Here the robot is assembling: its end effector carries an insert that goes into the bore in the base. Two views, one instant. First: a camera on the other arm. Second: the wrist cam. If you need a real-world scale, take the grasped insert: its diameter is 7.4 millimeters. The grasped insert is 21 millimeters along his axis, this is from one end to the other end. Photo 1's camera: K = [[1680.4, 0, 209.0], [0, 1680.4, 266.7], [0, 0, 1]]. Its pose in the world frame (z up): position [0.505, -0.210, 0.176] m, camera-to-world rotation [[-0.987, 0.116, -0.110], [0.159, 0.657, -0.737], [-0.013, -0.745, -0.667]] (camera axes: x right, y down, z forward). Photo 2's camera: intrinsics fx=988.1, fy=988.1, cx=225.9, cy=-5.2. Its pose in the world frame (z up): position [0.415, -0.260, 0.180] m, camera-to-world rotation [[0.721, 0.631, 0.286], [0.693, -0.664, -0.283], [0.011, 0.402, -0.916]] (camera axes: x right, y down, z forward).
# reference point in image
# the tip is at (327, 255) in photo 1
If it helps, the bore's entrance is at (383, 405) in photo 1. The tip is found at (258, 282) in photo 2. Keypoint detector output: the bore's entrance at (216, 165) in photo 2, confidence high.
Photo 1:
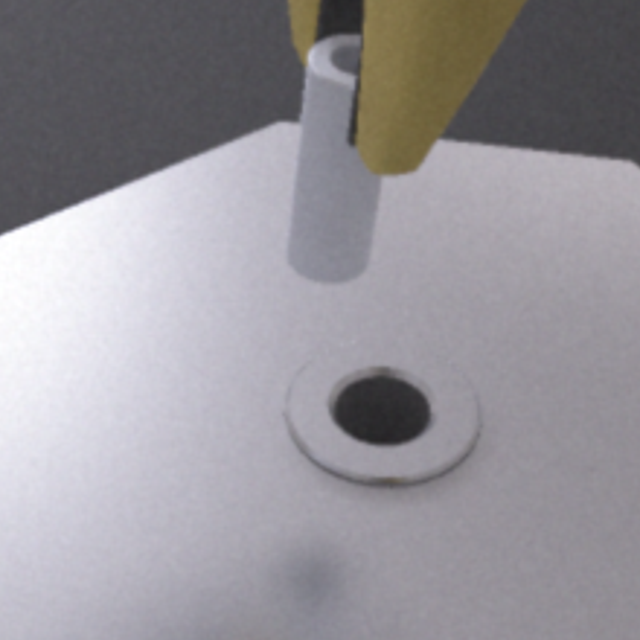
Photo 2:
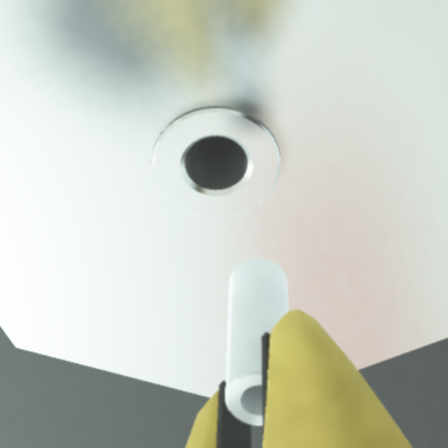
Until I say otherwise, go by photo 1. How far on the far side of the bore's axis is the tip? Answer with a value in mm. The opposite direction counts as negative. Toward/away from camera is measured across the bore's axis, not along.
-3
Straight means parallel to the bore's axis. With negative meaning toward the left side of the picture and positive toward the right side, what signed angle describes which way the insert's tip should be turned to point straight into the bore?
+4°
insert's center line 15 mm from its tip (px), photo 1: (346, 119)
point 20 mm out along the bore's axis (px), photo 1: (395, 250)
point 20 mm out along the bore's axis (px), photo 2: (216, 252)
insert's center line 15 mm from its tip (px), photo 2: (259, 363)
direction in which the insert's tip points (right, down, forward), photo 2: [0.02, -0.34, 0.94]
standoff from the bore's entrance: 21 mm
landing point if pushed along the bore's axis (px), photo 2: (252, 187)
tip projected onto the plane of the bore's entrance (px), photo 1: (319, 421)
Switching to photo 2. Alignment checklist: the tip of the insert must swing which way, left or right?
left
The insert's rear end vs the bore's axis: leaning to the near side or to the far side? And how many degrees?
4° to the near side
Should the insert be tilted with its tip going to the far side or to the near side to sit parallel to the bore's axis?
near side
